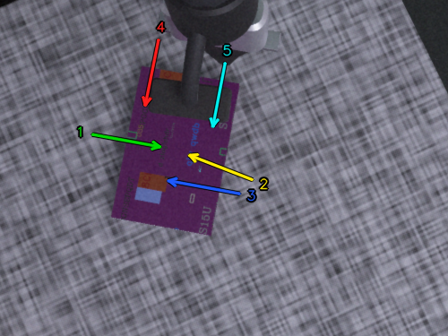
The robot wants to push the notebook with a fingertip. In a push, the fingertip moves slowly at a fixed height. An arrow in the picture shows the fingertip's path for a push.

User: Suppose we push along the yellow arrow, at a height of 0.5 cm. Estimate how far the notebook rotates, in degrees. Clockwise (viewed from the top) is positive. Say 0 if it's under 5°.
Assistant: 0
